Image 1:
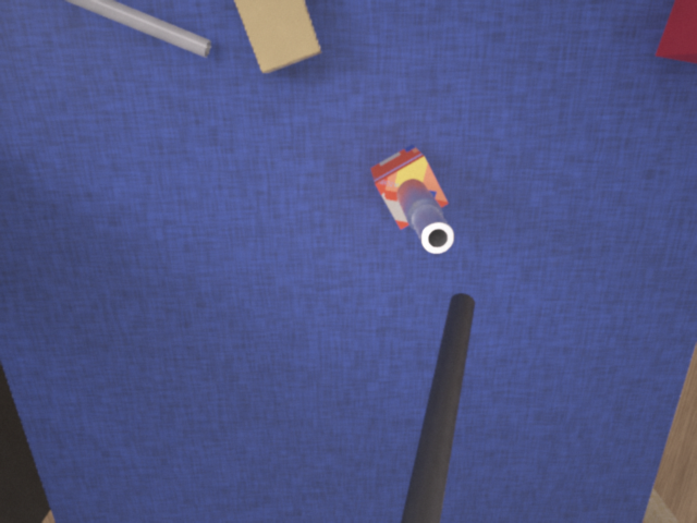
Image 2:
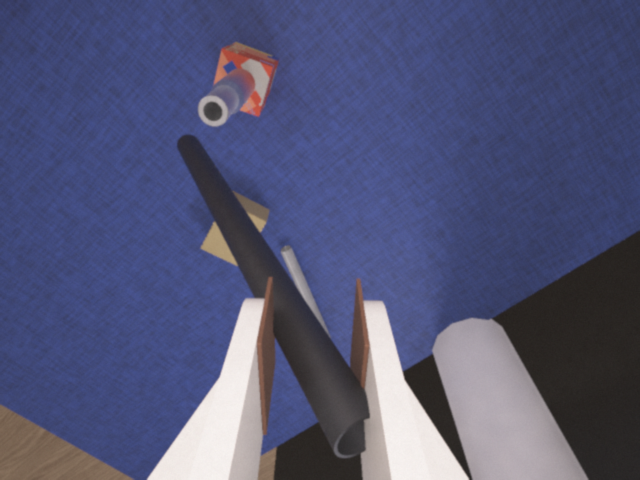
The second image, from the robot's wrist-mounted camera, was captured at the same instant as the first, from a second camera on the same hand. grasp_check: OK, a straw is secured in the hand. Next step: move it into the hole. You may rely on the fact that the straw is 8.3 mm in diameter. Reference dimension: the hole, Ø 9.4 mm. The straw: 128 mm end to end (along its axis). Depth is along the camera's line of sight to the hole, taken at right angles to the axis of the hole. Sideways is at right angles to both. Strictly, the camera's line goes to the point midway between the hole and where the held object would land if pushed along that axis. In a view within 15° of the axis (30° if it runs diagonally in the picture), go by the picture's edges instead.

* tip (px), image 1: [462, 302]
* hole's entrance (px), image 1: [437, 238]
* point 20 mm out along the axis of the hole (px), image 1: [447, 254]
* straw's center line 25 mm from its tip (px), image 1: [451, 358]
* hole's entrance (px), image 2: [212, 111]
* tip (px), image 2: [188, 145]
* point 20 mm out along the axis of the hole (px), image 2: [203, 121]
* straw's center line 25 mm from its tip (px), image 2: [203, 169]
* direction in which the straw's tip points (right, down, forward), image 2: [-0.42, -0.48, 0.77]
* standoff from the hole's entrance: 57.7 mm
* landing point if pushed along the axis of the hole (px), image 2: [220, 111]
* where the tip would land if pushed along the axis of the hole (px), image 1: [432, 244]
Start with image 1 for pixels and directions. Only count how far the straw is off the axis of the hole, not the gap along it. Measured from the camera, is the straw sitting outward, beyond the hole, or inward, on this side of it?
Outward
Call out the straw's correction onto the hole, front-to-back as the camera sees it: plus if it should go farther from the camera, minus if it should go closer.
-1.4 mm
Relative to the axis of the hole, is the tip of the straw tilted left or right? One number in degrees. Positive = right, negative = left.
24.7
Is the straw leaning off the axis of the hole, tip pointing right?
yes
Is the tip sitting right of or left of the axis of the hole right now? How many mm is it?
3.5 mm left
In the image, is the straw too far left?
Yes
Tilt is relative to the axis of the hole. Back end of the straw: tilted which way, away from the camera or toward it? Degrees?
Away from the camera, 5.2°
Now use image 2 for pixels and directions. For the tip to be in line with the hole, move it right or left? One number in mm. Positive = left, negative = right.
3.8
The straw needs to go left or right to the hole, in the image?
Left
